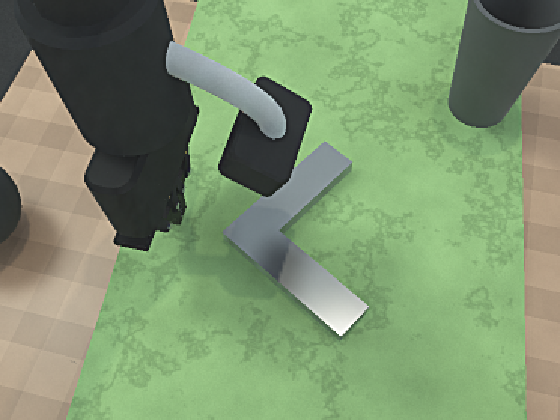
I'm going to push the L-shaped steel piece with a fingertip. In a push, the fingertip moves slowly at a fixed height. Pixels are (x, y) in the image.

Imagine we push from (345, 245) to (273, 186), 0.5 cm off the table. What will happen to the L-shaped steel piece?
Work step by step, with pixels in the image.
In the image, it goes mostly left.
The center of mass is at (297, 235).
The push's line passes above the center of mass.
Pushing left, above the center of mass, turns it counterclockwise.
Answer: It slides, and turns counterclockwise by about 25° (seen from above).
